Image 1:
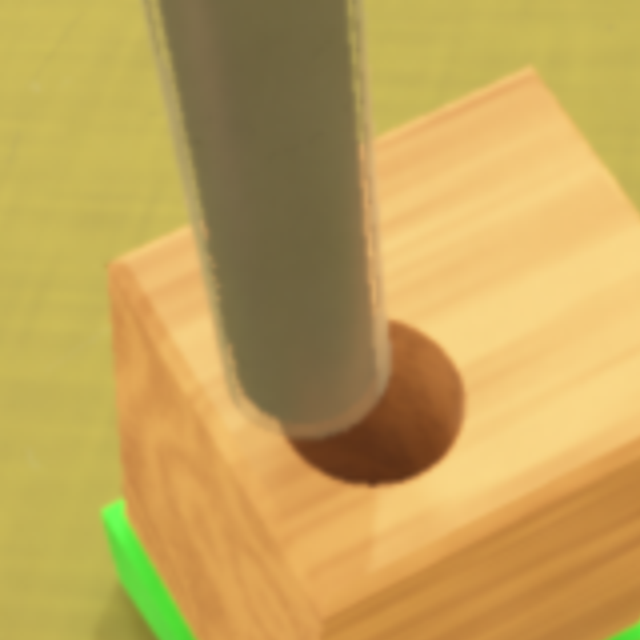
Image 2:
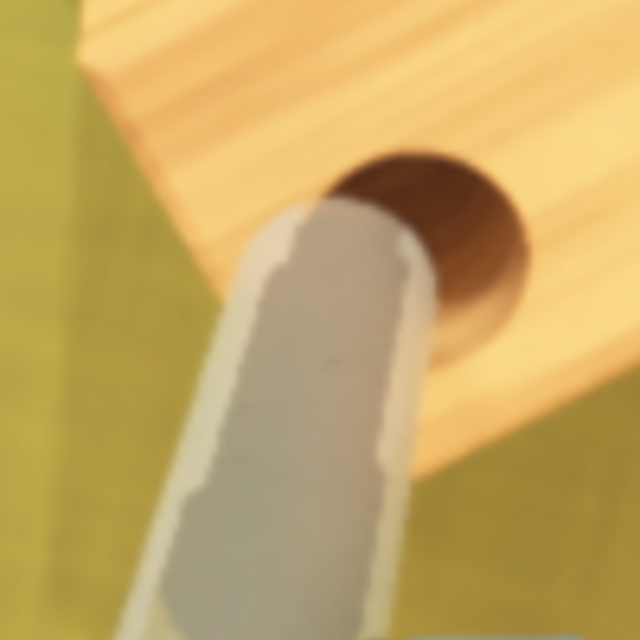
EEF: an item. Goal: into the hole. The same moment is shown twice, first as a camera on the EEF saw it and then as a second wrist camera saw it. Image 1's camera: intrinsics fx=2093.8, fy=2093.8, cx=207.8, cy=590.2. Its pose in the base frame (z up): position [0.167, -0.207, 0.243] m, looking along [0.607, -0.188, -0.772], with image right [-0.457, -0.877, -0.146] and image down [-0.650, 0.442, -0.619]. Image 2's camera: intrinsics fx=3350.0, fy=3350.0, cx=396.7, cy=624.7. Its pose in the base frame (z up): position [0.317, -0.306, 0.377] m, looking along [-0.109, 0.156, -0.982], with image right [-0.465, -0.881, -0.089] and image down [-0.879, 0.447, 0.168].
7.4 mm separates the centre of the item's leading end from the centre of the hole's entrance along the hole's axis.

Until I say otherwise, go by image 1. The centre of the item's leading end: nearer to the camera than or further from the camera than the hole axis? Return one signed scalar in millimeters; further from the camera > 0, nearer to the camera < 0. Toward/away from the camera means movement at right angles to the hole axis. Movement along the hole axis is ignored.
-1

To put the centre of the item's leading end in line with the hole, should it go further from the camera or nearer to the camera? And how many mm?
further, 1 mm

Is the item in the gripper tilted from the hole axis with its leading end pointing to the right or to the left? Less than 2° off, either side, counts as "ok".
right

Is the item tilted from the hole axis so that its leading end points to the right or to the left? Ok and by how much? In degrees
right, 7°

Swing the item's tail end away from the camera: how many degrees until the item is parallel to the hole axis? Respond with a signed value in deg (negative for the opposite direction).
-1

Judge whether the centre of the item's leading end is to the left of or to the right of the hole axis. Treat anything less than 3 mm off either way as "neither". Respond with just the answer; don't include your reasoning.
left

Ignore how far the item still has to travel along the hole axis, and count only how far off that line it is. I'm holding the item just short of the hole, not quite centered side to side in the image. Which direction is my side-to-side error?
Leftward.
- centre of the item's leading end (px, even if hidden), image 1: (306, 369)
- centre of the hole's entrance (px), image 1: (370, 400)
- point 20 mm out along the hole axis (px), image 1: (386, 309)
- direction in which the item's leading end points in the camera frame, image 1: [0.12, 0.41, 0.91]
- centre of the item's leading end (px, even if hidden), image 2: (335, 293)
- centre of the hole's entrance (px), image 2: (414, 262)
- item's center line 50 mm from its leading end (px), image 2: (285, 508)
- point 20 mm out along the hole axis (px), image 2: (430, 343)
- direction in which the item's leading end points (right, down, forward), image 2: [0.06, -0.41, 0.91]
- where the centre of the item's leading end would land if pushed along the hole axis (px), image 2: (332, 265)
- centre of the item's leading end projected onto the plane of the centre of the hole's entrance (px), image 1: (303, 401)
